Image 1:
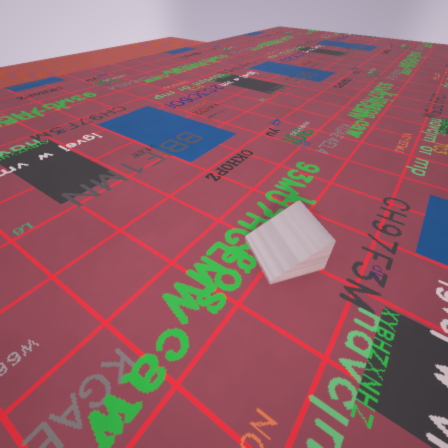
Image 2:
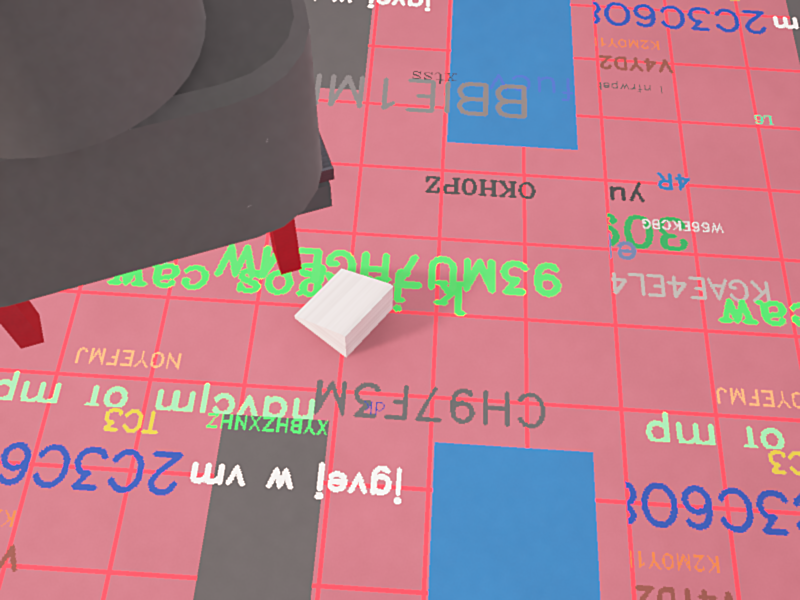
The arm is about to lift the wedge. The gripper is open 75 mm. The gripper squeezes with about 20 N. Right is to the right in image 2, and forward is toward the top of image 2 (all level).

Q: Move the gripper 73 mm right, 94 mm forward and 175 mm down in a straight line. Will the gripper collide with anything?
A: Yes
